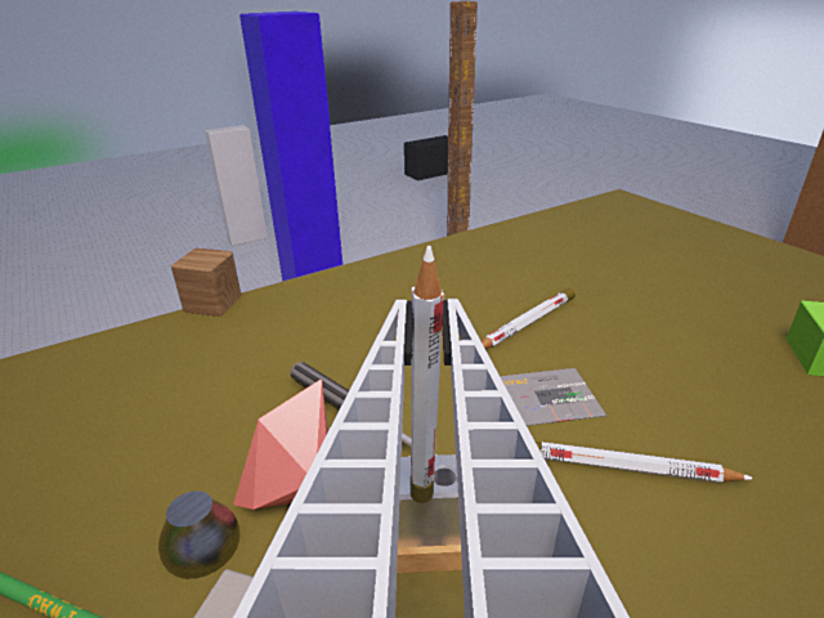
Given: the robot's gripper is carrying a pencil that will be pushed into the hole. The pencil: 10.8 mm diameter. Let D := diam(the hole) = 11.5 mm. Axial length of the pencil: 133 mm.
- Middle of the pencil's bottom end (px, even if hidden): [421, 493]
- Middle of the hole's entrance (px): [444, 475]
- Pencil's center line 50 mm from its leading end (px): [423, 423]
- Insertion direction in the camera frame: [0.02, 0.85, 0.52]
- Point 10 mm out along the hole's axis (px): [444, 460]
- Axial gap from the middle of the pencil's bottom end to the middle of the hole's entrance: 2.9 mm
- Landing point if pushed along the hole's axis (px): [421, 498]
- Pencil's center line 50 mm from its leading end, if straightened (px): [420, 410]
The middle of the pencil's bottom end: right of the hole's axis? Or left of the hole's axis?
Left
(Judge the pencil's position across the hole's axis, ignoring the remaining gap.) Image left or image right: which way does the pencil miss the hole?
Image left
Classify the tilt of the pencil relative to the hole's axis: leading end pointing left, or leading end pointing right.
Left
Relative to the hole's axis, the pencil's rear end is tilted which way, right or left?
Right
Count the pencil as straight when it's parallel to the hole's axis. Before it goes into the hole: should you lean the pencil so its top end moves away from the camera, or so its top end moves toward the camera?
away
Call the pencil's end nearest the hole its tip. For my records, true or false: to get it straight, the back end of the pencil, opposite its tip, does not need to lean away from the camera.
False
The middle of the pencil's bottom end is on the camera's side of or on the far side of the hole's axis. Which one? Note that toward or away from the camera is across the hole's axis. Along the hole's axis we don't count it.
Camera's side
